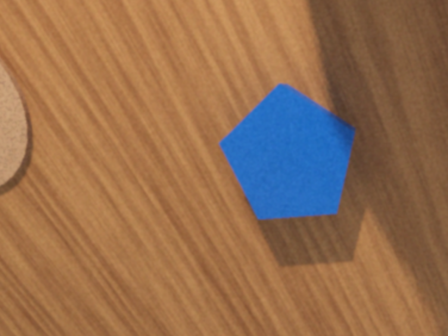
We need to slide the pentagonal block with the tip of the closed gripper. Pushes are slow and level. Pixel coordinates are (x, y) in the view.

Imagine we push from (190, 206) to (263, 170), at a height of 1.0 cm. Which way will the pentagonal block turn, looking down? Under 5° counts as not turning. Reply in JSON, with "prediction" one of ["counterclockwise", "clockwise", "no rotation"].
{"prediction": "no rotation"}
